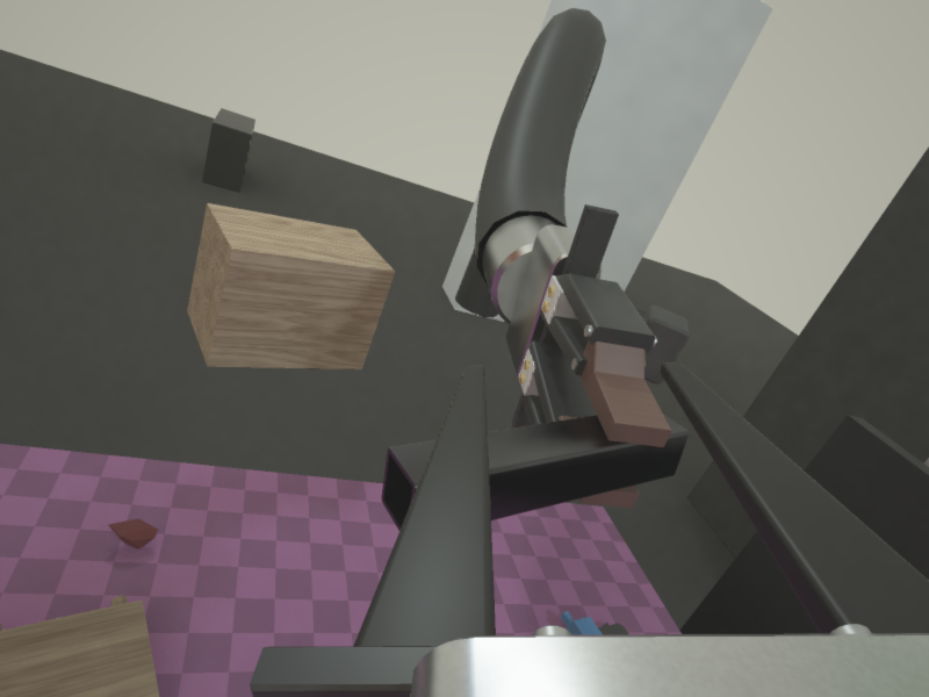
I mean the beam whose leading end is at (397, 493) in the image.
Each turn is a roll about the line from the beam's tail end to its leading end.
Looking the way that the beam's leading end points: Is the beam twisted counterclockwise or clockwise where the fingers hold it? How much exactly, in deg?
clockwise, 8 deg
